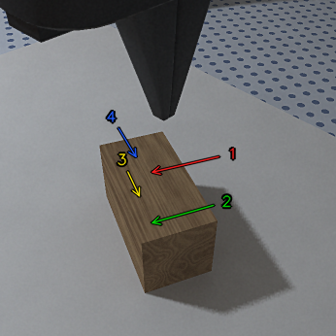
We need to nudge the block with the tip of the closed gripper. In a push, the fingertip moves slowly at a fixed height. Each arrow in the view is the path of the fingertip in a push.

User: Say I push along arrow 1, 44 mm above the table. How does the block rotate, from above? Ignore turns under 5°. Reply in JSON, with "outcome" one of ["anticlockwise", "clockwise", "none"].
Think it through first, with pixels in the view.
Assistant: The push goes from (219, 156) to (152, 172).
In the view, it goes mostly left.
The center of mass is at (154, 206). Projected to the push's height, it's at (153, 190).
The push's line passes above the center of mass.
Pushing left, above the center of mass, turns it counterclockwise.
Answer: {"outcome": "anticlockwise"}
